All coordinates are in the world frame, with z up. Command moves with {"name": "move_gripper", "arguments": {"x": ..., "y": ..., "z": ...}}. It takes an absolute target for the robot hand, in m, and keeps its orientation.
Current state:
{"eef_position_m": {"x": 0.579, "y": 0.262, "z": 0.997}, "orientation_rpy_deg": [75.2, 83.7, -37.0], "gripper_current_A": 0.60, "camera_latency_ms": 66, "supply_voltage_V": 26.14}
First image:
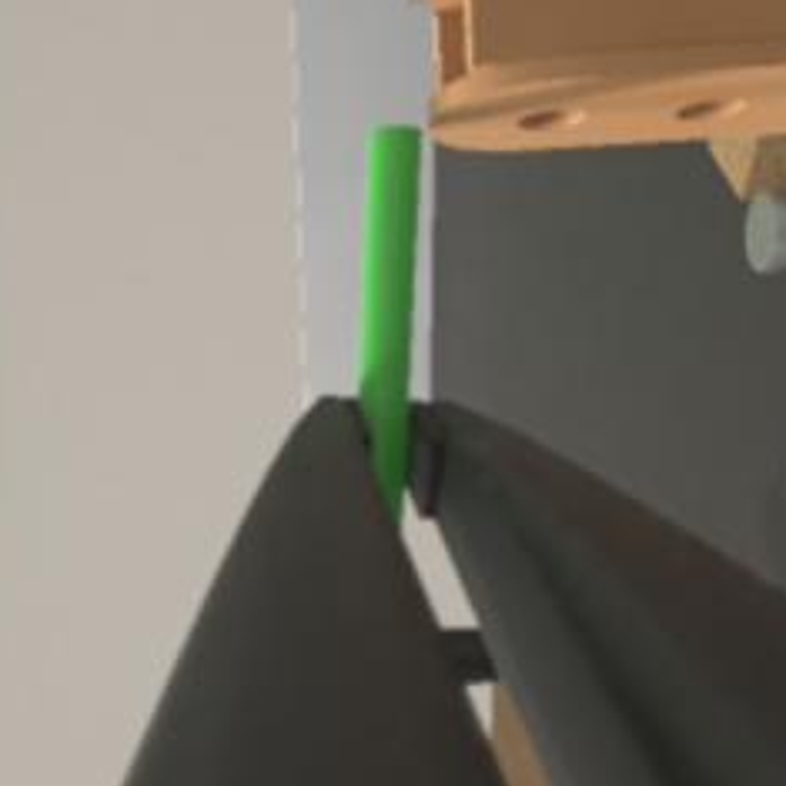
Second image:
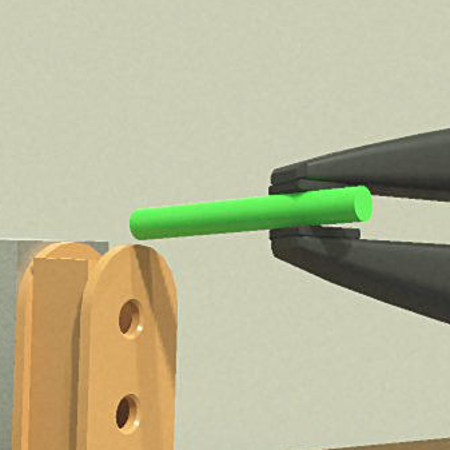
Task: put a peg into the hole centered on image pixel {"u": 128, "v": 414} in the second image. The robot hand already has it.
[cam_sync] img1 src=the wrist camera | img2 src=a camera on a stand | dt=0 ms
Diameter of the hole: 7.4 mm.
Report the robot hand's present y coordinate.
0.262
